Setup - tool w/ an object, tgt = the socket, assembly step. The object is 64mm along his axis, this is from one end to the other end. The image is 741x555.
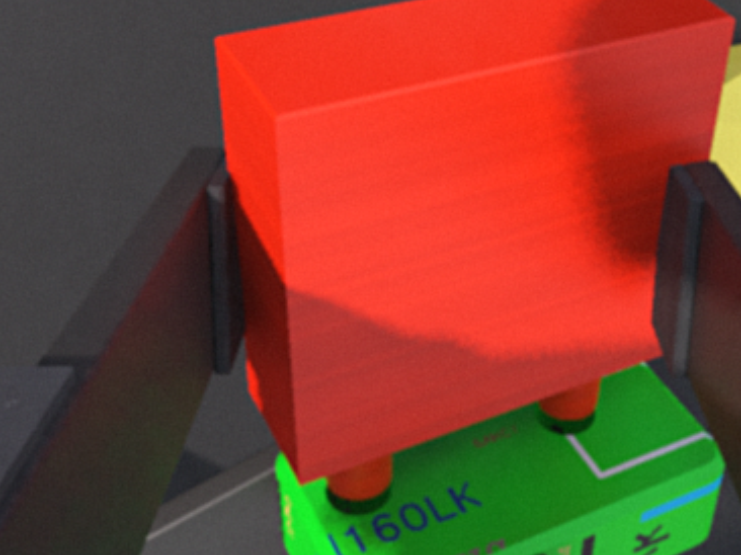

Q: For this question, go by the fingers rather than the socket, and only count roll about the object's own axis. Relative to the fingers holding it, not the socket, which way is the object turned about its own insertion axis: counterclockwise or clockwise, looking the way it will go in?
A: Counterclockwise
